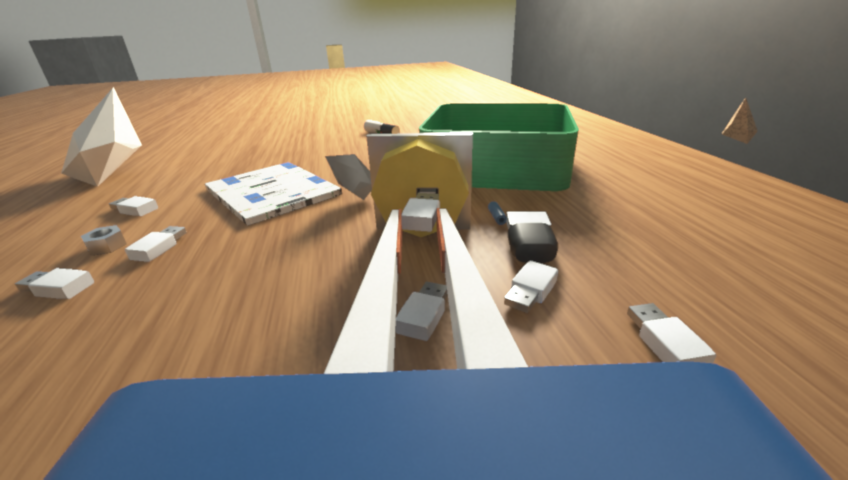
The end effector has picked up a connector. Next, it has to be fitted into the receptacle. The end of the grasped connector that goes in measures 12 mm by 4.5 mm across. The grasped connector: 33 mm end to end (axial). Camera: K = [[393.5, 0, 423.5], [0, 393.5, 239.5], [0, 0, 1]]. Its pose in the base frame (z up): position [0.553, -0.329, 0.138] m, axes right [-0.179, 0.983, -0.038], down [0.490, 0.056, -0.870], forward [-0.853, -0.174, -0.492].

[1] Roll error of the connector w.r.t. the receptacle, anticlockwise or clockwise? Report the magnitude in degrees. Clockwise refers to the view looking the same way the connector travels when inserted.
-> clockwise, 1°
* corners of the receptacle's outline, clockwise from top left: [416, 188], [437, 188], [437, 195], [417, 196]

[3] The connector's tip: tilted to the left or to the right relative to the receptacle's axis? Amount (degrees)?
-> right, 7°
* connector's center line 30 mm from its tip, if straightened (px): [424, 220]

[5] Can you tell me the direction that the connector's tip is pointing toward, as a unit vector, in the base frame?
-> [-1.00, 0.01, 0.00]
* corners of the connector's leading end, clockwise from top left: [418, 192], [439, 193], [439, 201], [418, 199]
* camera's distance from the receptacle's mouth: 23.3 cm

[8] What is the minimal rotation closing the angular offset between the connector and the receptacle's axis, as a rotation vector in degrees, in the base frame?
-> [0, 0, 7]
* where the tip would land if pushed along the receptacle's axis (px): [429, 190]
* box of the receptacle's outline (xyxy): [416, 188, 437, 196]
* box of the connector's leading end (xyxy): [418, 192, 439, 201]
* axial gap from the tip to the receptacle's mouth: 9.5 mm

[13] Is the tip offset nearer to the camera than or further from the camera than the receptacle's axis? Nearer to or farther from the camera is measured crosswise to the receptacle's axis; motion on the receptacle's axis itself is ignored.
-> nearer
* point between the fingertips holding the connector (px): [419, 218]

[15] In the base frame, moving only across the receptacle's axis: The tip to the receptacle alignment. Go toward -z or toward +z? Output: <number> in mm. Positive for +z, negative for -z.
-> -1.2
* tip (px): [428, 196]
